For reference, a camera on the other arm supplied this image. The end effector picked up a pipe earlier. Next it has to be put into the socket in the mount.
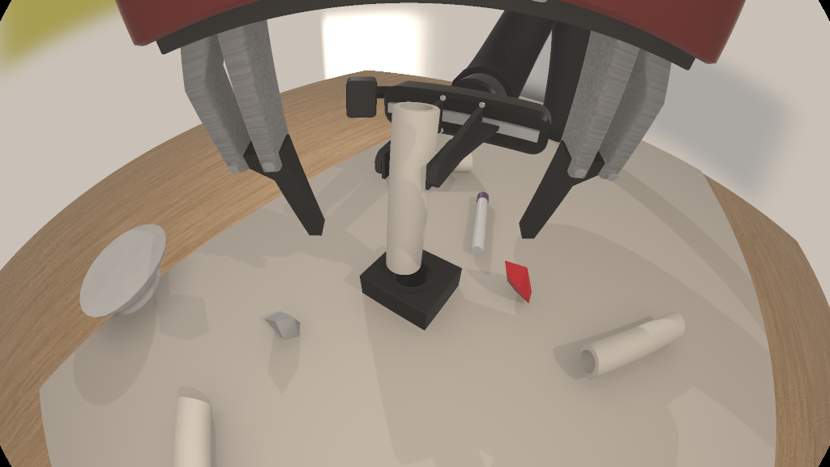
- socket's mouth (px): (411, 272)
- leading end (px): (403, 262)
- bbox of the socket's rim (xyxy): [393, 259, 429, 286]
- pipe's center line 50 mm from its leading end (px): (408, 202)
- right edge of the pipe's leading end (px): (420, 263)
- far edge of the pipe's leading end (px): (403, 251)
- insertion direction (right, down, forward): [-0.03, 0.75, 0.66]
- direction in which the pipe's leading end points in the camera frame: [-0.08, 0.80, 0.60]
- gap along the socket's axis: 4.0 mm
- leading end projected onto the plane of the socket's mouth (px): (403, 266)

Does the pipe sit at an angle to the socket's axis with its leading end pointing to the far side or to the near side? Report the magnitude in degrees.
near side, 4°

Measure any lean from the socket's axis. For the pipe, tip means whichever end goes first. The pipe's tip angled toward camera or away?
toward

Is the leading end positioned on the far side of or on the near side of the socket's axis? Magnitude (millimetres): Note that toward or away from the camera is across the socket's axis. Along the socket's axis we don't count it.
far side, 5.8 mm

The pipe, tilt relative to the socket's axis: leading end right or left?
left

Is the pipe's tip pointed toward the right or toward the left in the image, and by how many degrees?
Toward the left, 3°
